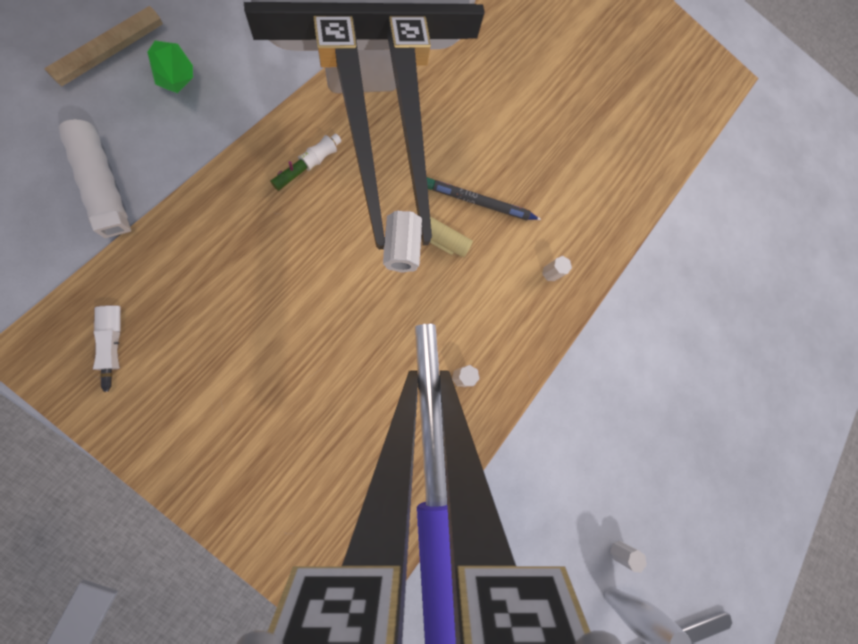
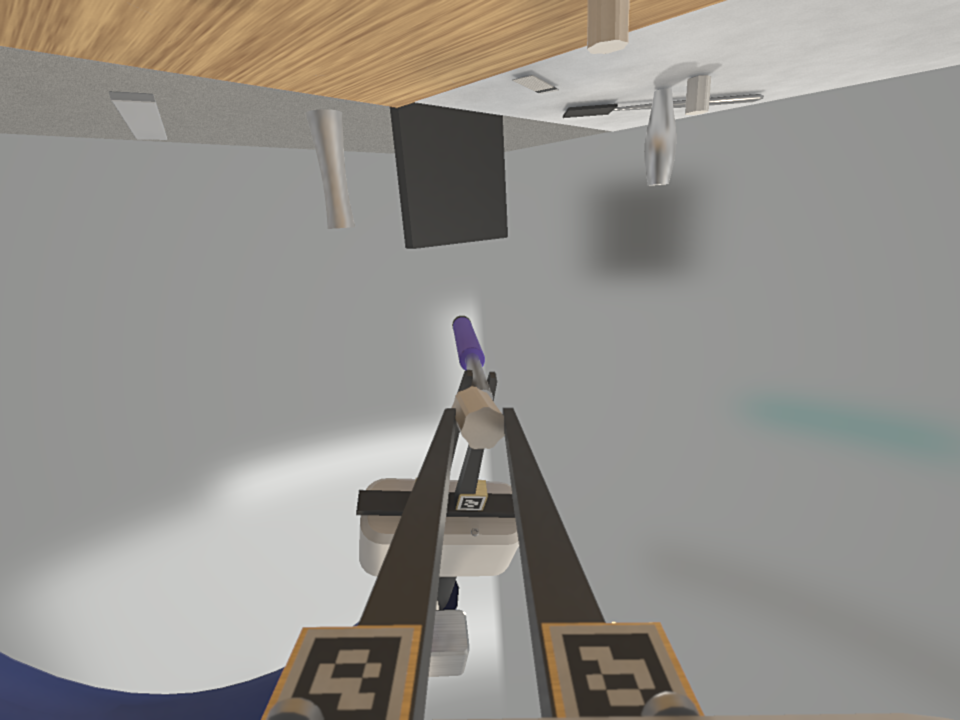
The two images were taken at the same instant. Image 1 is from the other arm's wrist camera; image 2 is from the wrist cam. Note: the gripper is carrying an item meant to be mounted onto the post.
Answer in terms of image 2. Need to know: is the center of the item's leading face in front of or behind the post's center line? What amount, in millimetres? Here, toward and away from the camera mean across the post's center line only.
In front, 8.8 mm
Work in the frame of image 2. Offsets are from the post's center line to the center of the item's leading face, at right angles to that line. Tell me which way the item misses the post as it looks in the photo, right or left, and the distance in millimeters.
Left, 5.4 millimeters
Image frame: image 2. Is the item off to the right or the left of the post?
It's off to the left.
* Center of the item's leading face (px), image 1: [401, 266]
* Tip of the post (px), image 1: [425, 326]
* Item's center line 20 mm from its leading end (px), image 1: [404, 221]
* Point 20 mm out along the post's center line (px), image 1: [421, 276]
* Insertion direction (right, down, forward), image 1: [0.07, 0.98, -0.21]
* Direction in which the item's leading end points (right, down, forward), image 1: [-0.05, 0.97, -0.23]
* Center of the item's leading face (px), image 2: [471, 405]
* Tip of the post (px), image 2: [483, 398]
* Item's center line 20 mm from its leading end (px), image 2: [483, 427]
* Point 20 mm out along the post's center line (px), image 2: [488, 416]
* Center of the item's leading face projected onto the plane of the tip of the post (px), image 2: [466, 383]
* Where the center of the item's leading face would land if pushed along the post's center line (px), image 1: [404, 330]
